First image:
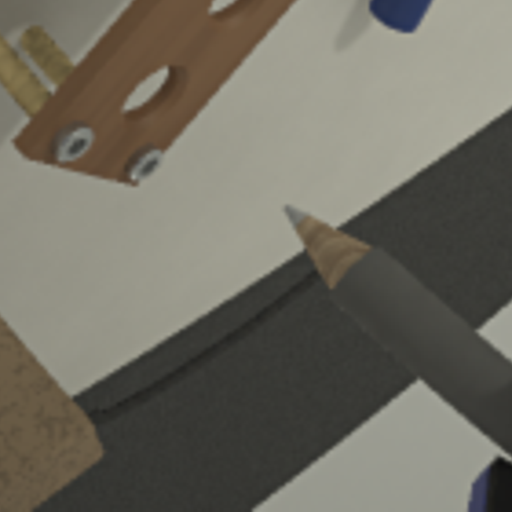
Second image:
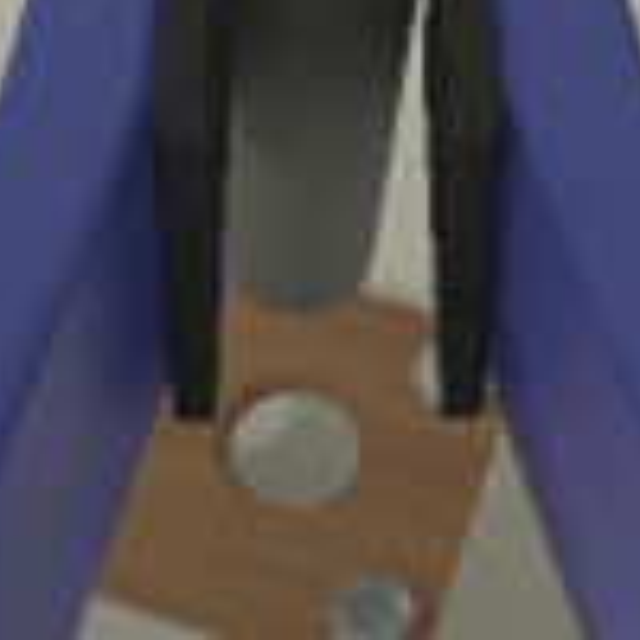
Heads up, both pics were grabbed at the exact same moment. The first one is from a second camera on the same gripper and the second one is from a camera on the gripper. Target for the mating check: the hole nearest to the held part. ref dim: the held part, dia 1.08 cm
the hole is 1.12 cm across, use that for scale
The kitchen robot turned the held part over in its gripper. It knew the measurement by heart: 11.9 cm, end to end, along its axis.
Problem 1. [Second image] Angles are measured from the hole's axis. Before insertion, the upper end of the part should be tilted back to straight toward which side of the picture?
Left
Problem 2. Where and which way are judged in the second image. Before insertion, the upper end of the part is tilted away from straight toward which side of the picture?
Right
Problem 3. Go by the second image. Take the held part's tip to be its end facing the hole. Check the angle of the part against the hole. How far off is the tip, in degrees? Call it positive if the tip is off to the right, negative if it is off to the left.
-3°
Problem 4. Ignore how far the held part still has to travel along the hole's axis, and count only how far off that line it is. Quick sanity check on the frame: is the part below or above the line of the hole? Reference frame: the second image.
Above
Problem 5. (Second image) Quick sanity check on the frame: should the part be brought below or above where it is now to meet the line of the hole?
Below
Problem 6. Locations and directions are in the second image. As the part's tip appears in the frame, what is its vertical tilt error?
Tip tilted down
